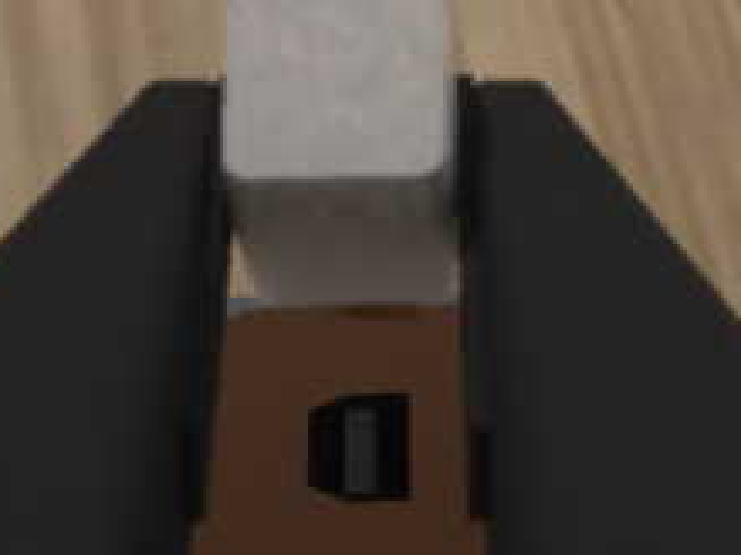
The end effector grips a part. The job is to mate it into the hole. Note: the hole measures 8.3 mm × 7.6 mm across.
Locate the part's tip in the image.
(365, 261)
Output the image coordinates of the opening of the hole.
(358, 447)
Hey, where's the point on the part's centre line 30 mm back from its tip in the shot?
(336, 74)
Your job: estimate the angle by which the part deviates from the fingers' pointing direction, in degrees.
61°
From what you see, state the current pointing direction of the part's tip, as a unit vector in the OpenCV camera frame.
[0.02, 0.47, 0.88]
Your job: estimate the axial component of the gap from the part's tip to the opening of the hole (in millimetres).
25.5 mm
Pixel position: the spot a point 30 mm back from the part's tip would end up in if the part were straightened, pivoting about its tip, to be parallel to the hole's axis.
(337, 21)
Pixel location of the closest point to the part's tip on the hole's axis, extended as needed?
(337, 306)
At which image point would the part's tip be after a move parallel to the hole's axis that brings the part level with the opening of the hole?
(382, 406)
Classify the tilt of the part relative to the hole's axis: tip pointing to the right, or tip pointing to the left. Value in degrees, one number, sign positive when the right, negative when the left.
1
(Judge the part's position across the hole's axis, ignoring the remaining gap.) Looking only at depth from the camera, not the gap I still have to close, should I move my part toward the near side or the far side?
Toward the near side.
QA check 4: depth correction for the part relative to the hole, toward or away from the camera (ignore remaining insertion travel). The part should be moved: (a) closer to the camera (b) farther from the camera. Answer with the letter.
a
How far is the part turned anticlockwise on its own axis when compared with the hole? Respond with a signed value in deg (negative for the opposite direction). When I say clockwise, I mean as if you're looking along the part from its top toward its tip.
0
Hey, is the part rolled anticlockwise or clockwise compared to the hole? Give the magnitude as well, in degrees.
0°
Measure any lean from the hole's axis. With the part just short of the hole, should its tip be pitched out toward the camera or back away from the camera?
Out toward the camera
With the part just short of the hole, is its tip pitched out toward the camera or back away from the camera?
Back away from the camera
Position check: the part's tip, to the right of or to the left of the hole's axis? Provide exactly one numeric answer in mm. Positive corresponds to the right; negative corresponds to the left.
2.1
